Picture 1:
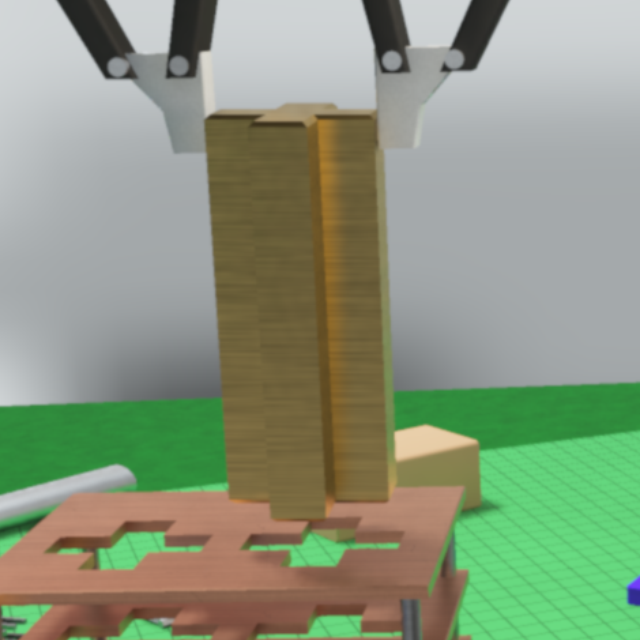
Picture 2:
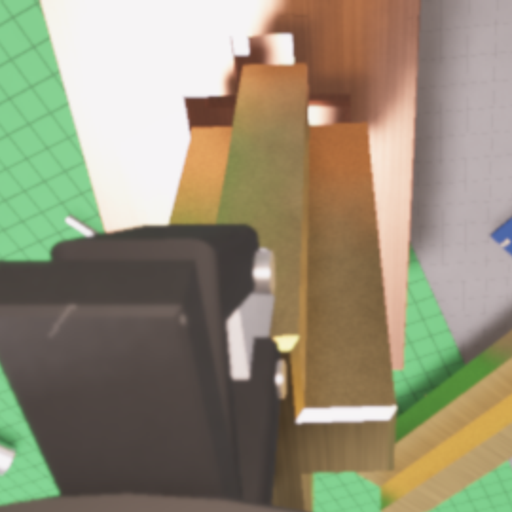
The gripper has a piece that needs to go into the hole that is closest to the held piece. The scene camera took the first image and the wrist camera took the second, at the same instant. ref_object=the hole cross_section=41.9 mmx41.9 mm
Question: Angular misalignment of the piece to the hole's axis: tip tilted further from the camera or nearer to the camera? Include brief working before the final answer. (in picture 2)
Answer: If it were straight, the piece would be seen about 27° from end-on
It's seen about 25° from end-on
Its tail end leans 27 - 25 = 2° nearer to the camera, so its tip points further from the camera
So: Further
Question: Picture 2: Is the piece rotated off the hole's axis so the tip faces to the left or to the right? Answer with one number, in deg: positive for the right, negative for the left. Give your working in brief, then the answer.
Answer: Tip at (282,152)
50 mm back along its center line: (274,267)
If it were straight, that would be at (261,272)
The difference has a component of 11.5 px to the right
At about 5.07 px/mm, that's 11.5 / 5.07 = 2.3 mm
Its tail end leans asin(2.3 / 50) = 3° that way, so its tip points to the left
So: -3
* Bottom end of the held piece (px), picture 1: (314,495)
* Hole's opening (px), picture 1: (323,540)
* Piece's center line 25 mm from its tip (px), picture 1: (309,404)
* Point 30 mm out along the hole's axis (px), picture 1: (316,431)
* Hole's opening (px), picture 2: (268,123)
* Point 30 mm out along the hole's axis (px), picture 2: (256,183)
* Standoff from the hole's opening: 13.9 mm
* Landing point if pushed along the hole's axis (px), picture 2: (287,125)
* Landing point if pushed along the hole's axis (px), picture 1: (317,546)
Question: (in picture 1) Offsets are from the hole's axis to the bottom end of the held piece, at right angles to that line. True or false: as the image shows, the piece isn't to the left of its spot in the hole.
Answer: False
